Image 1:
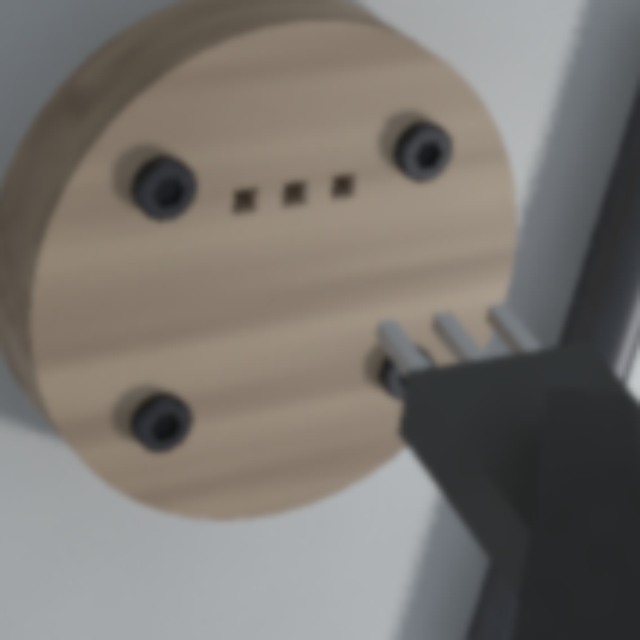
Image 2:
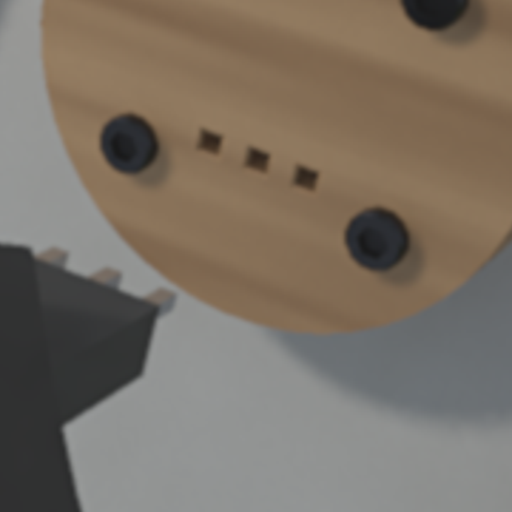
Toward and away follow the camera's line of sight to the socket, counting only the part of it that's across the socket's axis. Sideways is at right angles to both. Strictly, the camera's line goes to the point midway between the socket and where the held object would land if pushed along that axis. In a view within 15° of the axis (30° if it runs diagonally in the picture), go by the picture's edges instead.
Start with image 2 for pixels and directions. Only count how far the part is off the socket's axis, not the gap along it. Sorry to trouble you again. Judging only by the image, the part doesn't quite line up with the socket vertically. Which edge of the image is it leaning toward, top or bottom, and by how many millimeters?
Bottom, 1.7 mm
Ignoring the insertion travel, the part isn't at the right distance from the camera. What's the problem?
It's too close to the camera.
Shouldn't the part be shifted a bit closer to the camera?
No
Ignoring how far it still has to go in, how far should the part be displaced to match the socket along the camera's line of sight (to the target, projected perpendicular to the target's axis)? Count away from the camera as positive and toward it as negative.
+0.7 mm
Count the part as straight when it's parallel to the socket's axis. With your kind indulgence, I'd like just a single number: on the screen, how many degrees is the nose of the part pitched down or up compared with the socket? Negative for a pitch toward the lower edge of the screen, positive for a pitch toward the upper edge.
-2.5°
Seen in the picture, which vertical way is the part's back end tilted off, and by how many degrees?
Up, 2.5°
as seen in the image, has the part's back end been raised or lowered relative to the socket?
it's been raised.
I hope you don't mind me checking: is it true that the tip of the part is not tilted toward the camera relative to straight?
Yes
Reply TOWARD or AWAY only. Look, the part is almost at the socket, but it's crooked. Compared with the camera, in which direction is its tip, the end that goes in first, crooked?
AWAY
